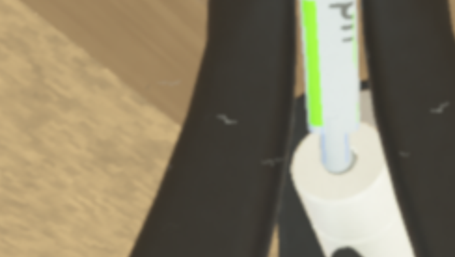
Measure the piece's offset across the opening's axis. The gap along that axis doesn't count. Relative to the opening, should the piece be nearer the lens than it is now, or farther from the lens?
Farther
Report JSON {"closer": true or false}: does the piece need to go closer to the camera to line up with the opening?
{"closer": false}
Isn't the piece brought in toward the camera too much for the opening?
Yes
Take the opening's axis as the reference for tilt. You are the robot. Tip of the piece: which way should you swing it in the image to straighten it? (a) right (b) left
a
